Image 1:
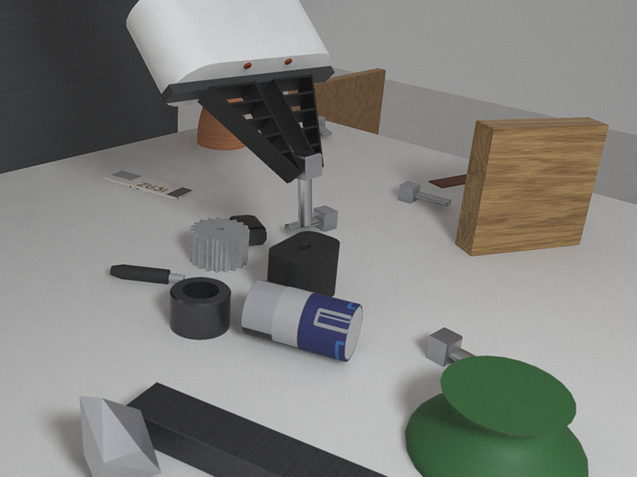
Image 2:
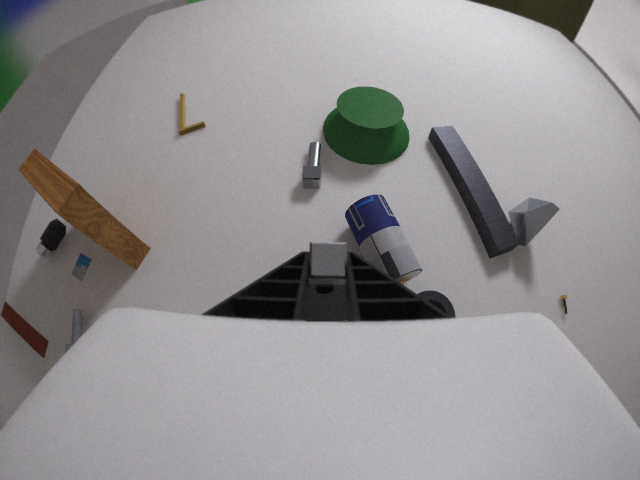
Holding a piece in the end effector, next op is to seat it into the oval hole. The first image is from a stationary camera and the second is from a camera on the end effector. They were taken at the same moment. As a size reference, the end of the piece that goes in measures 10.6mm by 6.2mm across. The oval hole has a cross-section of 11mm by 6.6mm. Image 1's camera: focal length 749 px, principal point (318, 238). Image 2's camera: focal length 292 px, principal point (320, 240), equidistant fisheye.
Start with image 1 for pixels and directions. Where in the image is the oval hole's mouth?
(303, 247)
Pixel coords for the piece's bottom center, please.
(305, 225)
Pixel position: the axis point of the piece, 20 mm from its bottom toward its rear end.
(305, 194)
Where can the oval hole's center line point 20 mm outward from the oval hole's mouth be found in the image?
(306, 217)
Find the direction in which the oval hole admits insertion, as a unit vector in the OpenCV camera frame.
[-0.08, 0.91, 0.40]
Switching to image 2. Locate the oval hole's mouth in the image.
(324, 288)
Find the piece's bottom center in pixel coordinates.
(324, 281)
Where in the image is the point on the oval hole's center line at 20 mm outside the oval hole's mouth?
(324, 278)
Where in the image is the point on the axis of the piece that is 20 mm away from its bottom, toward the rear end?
(326, 273)
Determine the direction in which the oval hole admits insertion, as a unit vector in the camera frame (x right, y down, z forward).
[0.01, 0.42, 0.91]
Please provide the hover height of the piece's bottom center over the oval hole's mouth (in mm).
14.6
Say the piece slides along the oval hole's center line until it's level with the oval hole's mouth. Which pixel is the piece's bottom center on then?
(324, 288)
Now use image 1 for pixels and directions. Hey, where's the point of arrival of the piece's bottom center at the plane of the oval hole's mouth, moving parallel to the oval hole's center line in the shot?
(303, 246)
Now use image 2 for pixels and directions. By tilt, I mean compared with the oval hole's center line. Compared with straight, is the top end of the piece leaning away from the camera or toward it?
Toward
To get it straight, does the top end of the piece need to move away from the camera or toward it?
Away
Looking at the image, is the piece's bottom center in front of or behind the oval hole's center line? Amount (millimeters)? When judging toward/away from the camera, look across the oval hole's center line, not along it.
0.2 mm in front
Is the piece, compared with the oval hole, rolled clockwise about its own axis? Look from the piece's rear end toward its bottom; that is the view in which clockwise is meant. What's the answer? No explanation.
yes
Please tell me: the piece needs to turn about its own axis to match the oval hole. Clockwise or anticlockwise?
anticlockwise
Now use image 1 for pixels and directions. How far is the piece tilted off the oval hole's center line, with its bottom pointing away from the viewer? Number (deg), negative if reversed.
-3
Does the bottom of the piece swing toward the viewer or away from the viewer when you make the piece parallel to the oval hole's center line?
away
